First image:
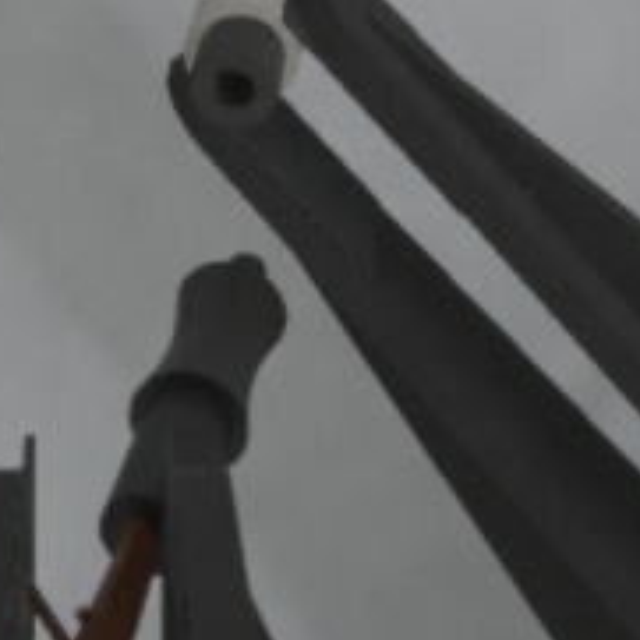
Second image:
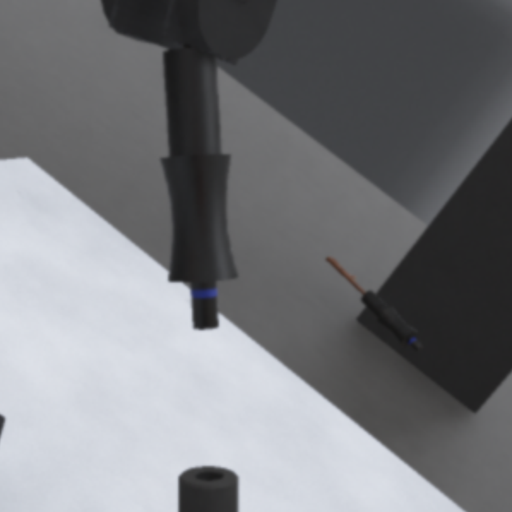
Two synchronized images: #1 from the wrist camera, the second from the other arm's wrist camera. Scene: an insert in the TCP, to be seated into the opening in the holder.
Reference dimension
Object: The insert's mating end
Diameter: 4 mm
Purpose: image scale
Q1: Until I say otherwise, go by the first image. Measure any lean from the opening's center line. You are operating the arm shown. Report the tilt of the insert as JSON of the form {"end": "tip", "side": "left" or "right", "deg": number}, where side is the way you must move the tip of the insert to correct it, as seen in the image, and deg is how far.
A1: {"end": "tip", "side": "left", "deg": 5}
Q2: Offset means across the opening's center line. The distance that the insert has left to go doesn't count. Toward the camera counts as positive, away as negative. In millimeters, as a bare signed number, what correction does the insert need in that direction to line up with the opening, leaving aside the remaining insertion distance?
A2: 5
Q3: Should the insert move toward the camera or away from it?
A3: toward
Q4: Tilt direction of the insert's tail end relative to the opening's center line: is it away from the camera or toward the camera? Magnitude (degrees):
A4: 1° away
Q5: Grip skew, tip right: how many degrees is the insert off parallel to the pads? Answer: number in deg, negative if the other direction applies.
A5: 15
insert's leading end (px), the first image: [247, 269]
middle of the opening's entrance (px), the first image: [232, 89]
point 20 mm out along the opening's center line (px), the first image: [210, 182]
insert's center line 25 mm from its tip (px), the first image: [189, 420]
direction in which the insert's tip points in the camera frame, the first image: [0.25, -0.37, 0.90]
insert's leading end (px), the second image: [205, 328]
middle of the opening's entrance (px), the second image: [208, 475]
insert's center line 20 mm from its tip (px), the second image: [197, 193]
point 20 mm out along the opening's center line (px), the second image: [209, 353]
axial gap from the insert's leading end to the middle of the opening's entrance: 26 mm
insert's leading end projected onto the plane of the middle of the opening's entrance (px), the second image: [204, 491]
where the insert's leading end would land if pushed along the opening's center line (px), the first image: [272, 142]
